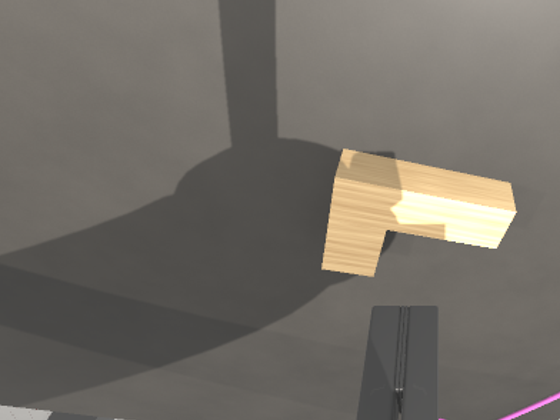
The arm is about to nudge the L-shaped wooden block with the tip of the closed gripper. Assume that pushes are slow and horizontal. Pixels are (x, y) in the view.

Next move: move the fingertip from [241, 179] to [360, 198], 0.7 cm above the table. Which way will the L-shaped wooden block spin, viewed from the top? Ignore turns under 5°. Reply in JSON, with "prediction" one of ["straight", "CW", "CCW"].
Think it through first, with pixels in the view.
In the view, it goes mostly right.
The center of mass is at [400, 212]. Projected to the push's height, it's at [401, 206].
The push's line passes through the center of mass.
Pushing right, through the center of mass, slides it with almost no turn.
Answer: {"prediction": "straight"}
